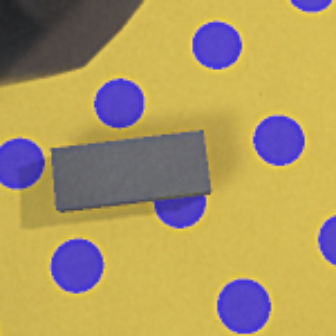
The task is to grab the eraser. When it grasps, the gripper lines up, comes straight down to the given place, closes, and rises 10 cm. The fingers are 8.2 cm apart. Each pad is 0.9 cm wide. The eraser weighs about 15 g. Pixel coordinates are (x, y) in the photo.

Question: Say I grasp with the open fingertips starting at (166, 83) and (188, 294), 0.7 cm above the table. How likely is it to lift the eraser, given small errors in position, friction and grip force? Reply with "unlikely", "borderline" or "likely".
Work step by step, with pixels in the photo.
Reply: Way in: clear.
The fingers overlap it by 0.6 cm from their tips.
Width at the pads: 2.4 cm
Once gripped, the pads press on it about 5° from head-on.
Weight: about 15 g
Center of mass: (131, 171), 1.7 cm horizontally from the middle of where it's gripped
The pads can hold that.
Answer: likely
